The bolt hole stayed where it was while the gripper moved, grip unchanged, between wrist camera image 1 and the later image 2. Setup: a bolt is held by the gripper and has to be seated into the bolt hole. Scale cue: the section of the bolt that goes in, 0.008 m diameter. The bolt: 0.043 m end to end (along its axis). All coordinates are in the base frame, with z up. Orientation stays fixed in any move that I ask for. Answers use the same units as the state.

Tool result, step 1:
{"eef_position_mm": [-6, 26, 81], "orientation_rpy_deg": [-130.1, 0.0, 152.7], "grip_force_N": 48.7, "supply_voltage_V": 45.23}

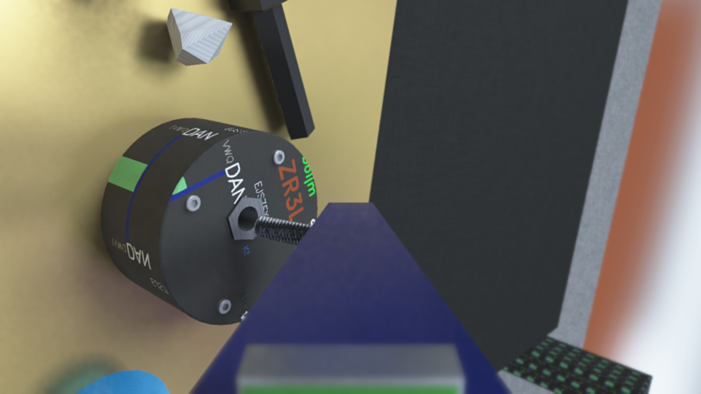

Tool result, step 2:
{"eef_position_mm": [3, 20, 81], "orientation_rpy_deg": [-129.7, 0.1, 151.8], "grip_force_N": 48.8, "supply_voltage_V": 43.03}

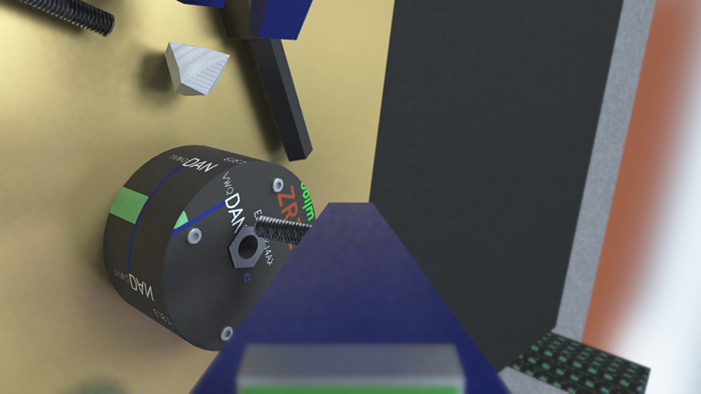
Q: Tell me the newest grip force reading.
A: 48.8 N
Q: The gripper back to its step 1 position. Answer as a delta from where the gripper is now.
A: [-9, 6, 0]
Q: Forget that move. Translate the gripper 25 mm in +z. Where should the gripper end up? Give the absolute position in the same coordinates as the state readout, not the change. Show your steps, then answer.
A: Now at [3, 20, 81]
Move by [0, 0, 25]
x: 3 + 0 = 3
y: 20 + 0 = 20
z: 81 + 25 = 106
Answer: [3, 20, 106]
